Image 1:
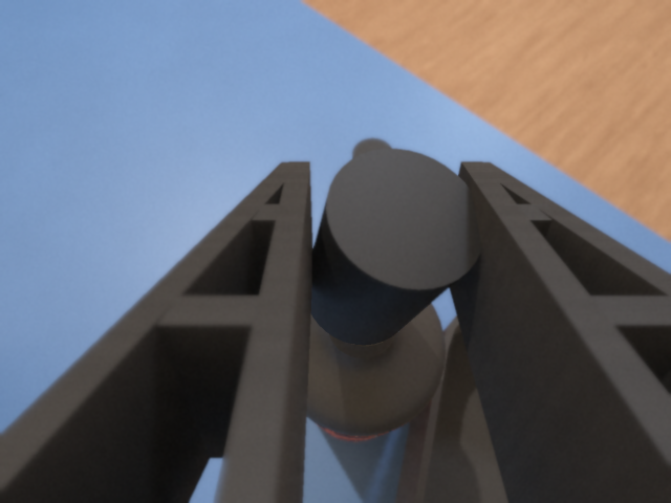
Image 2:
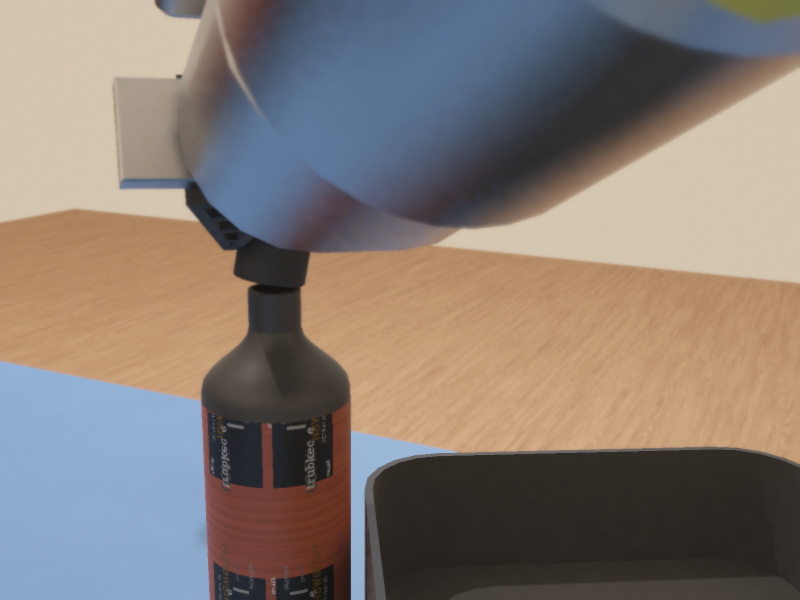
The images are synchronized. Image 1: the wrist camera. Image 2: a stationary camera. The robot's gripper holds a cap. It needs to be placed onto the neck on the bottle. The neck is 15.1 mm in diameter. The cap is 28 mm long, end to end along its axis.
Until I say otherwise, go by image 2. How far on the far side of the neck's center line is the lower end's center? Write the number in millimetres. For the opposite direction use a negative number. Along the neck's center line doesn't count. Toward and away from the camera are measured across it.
+2.1
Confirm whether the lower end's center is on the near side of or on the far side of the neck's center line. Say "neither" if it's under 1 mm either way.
Far side
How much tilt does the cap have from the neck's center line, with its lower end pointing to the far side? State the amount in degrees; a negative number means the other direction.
-3
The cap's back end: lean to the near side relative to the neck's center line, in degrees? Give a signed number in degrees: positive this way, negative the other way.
-3
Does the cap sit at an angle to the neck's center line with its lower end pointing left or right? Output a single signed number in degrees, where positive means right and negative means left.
-10
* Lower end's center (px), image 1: (359, 289)
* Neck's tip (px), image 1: (363, 305)
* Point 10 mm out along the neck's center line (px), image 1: (366, 286)
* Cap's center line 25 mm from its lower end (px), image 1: (399, 223)
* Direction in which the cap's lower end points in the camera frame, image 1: [-0.15, 0.45, 0.88]
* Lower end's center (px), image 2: (269, 279)
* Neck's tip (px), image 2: (274, 287)
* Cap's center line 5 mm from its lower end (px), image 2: (271, 262)
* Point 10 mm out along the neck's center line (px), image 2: (273, 253)
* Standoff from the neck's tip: 2.0 mm
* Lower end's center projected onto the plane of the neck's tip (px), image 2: (269, 286)
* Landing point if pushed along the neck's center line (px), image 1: (358, 293)
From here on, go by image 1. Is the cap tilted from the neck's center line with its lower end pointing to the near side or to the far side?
Near side
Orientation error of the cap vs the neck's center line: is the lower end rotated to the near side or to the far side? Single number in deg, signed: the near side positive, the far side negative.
+2
